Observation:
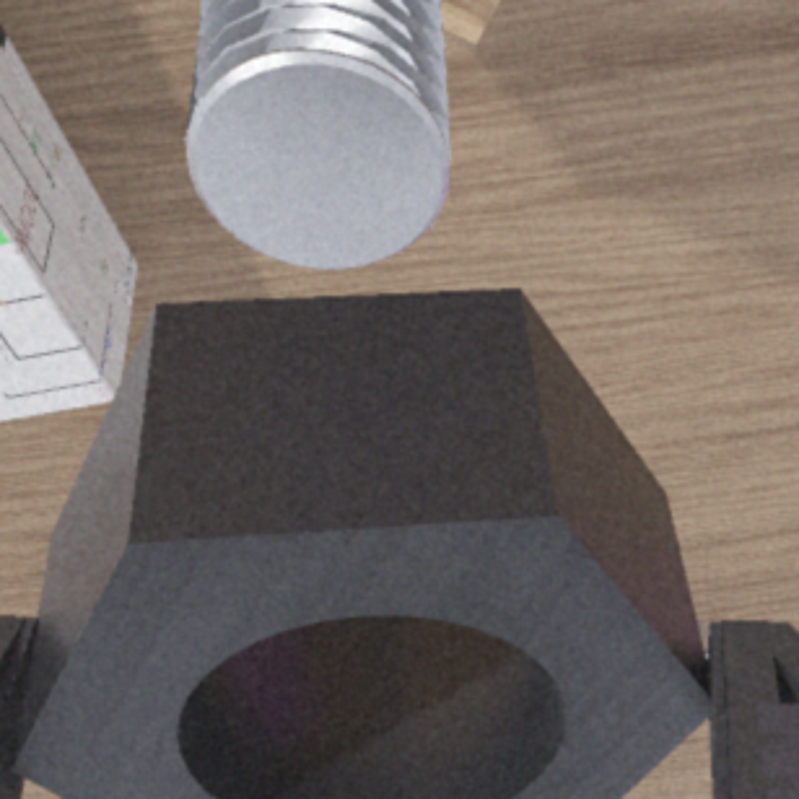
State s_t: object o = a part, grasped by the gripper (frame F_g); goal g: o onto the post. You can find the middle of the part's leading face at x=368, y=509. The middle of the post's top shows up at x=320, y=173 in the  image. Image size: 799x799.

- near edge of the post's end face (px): x=320, y=64
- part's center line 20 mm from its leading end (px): x=377, y=733
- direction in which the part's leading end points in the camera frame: [-0.15, -0.76, 0.63]
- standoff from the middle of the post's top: 39 mm
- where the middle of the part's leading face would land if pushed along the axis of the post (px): x=367, y=170

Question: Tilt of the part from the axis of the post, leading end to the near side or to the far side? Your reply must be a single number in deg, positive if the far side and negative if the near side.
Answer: 5.3

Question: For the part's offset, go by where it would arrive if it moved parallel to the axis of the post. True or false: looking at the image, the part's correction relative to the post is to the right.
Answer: False

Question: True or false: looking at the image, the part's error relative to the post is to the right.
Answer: True

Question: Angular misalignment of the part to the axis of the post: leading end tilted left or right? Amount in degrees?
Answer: left, 1.3°
